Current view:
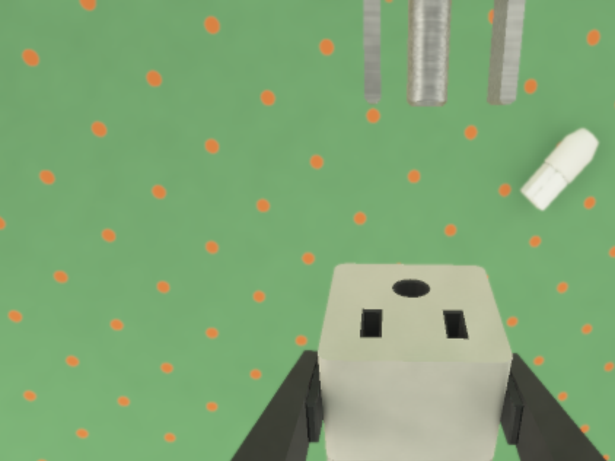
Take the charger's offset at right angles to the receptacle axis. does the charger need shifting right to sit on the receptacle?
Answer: no
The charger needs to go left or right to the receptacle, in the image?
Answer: Left
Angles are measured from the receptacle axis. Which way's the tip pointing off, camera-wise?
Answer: Toward the camera.
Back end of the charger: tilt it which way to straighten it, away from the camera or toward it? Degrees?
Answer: Toward the camera, 11.2°
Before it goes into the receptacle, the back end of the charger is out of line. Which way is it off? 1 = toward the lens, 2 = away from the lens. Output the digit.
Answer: 2
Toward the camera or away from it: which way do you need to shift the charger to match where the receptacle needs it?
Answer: Away
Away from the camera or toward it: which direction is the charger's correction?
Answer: Away from the camera.
